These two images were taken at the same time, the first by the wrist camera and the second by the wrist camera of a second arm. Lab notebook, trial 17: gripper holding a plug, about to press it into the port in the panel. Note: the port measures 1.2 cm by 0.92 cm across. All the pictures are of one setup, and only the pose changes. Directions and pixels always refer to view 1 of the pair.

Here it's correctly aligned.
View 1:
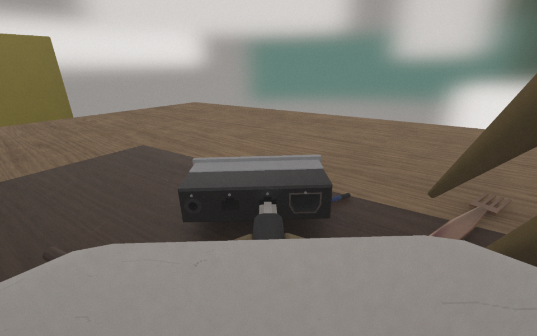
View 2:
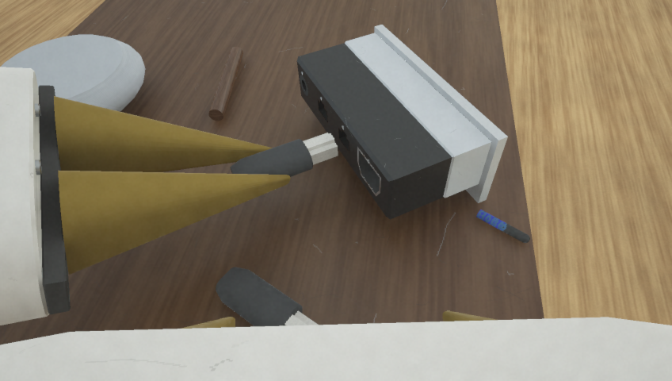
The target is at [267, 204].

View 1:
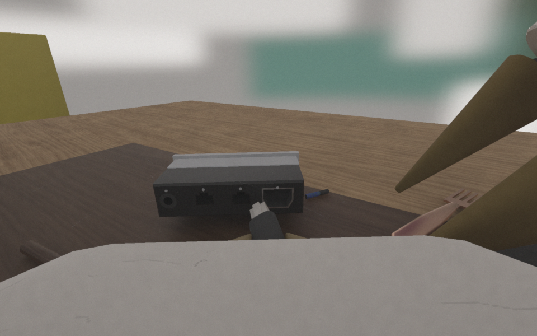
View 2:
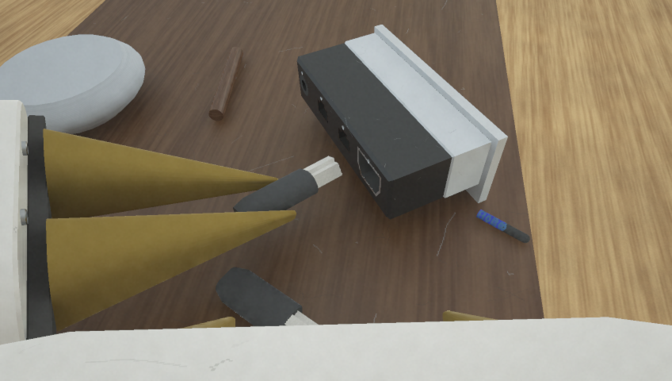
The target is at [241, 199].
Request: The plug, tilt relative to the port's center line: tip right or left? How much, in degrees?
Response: Left, 10°
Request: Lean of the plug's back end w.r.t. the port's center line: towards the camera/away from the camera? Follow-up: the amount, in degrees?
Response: Towards, 1°
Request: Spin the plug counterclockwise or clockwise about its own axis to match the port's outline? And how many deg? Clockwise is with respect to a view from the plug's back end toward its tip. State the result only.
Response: Clockwise, 27°
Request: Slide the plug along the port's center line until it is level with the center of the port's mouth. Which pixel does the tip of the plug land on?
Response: [259, 200]
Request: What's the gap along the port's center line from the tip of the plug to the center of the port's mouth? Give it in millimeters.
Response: 11.8 mm

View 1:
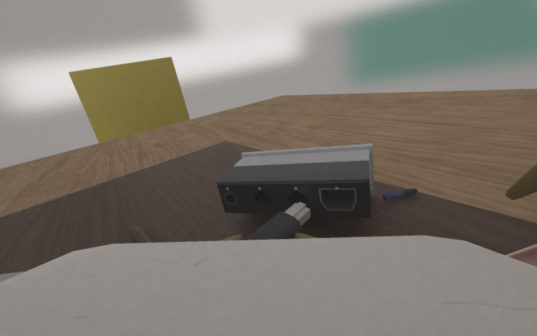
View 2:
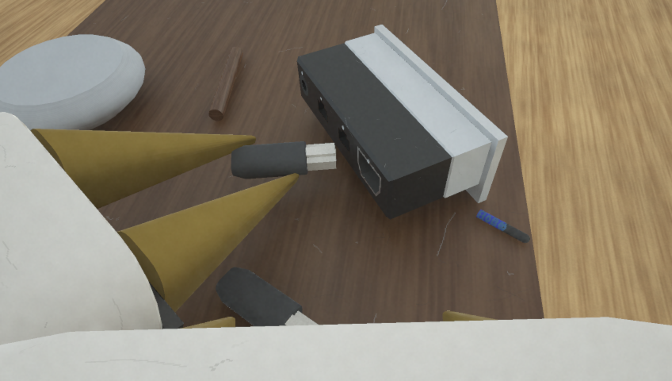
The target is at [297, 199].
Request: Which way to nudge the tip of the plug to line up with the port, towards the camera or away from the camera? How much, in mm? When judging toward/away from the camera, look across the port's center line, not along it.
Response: Towards, 1.1 mm
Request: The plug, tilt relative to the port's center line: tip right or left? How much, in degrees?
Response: Right, 19°
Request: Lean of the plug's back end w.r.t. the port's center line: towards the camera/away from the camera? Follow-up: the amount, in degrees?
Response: Away, 10°
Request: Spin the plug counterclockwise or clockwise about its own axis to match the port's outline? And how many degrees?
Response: Counterclockwise, 9°
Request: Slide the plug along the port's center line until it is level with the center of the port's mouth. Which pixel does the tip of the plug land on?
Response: [305, 204]
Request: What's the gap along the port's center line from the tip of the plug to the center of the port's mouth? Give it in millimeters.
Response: 7.2 mm
